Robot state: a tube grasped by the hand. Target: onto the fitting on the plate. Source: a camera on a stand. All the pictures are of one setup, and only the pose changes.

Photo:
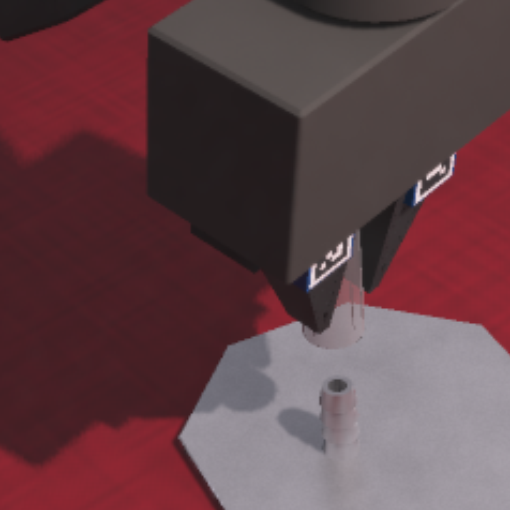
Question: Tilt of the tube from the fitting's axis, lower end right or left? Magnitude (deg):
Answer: 0 degrees
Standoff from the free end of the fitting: 20.1 mm

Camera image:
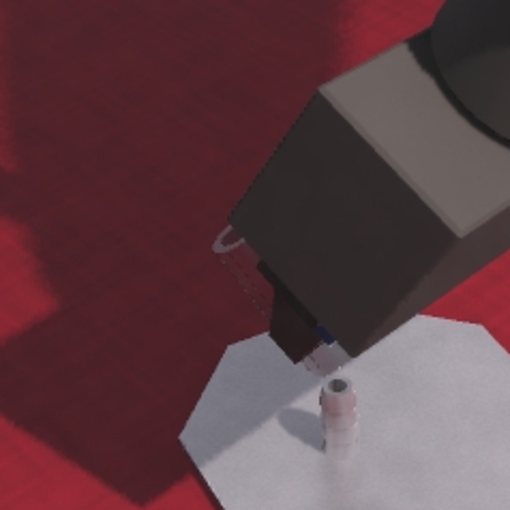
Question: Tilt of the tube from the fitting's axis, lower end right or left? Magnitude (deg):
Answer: 31 degrees right
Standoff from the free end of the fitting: 10.7 mm

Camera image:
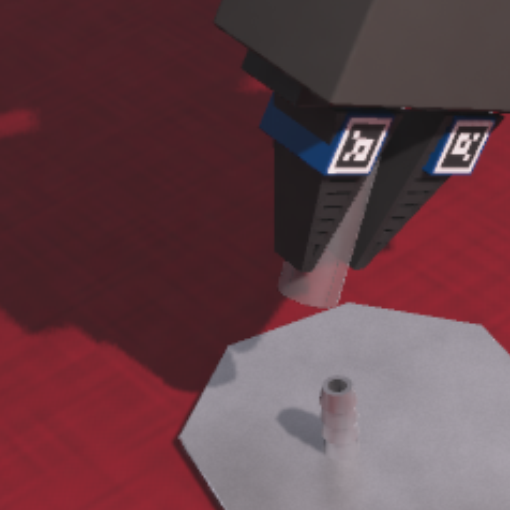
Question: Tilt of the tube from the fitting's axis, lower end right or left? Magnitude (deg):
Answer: 19 degrees left
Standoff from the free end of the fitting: 29.4 mm

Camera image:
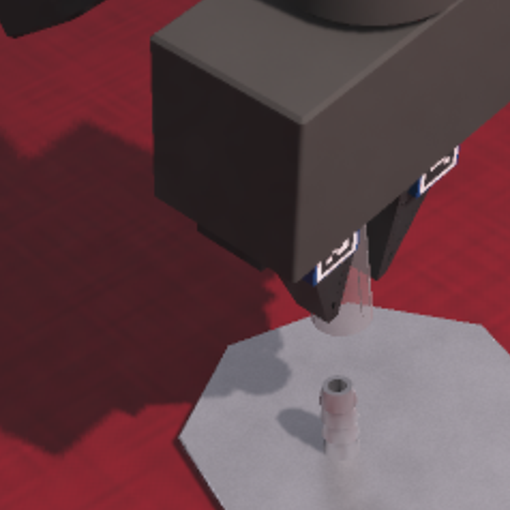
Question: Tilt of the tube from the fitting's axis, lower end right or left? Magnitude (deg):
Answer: 1 degree right
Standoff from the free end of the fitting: 17.8 mm

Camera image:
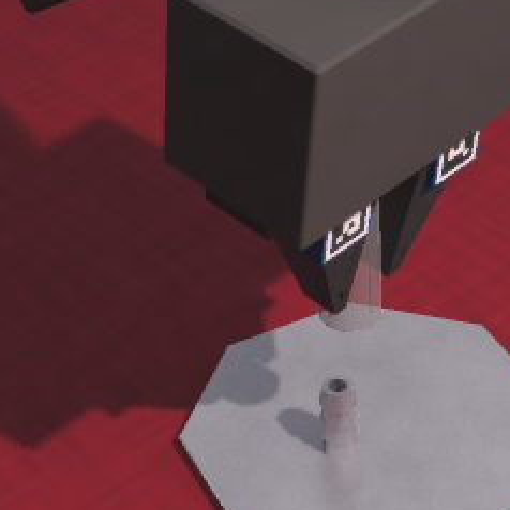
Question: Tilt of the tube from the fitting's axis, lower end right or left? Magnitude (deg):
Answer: 1 degree left
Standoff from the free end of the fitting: 26.5 mm

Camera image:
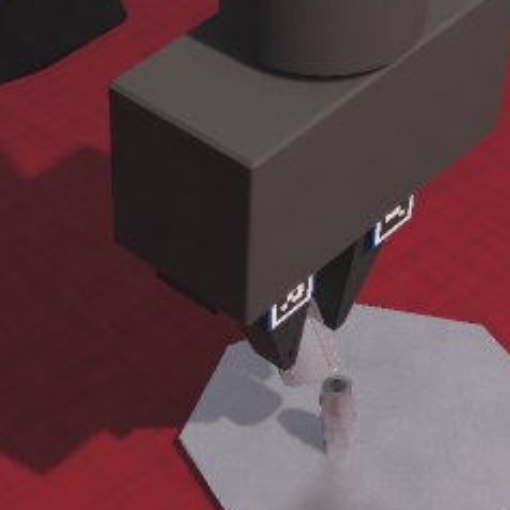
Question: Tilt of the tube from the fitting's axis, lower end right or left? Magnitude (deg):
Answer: 17 degrees right
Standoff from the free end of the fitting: 3.7 mm

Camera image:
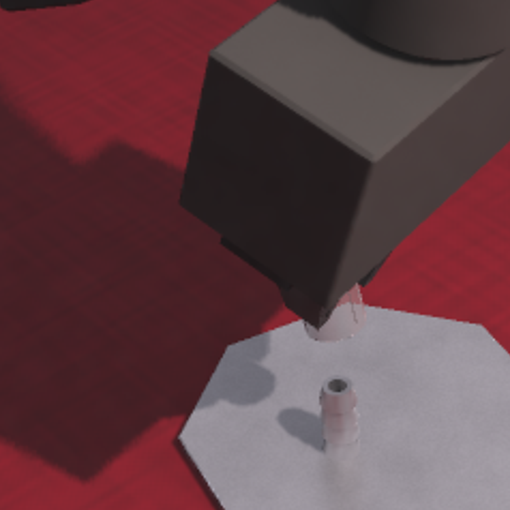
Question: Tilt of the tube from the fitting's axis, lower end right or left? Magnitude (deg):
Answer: 9 degrees right
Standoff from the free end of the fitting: 20.2 mm

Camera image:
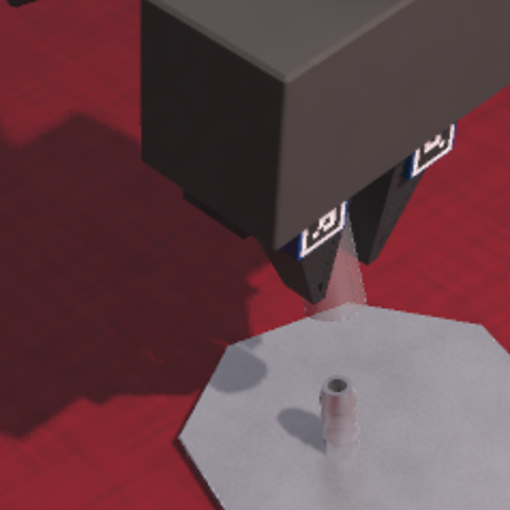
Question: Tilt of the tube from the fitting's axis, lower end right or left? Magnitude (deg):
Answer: 8 degrees right
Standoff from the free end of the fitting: 24.8 mm
